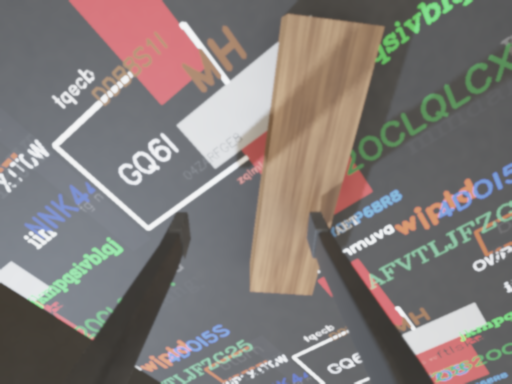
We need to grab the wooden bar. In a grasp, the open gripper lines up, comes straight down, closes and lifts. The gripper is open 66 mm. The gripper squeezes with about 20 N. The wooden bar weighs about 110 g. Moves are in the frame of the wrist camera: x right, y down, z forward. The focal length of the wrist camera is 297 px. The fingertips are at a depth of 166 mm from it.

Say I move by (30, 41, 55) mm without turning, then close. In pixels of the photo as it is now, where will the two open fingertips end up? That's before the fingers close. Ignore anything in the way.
(246, 273) and (334, 272)

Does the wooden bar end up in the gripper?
Yes.

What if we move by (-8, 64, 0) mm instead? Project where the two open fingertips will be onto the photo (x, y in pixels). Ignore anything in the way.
(174, 340) and (292, 338)

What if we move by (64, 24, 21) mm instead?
(299, 260) and (402, 260)
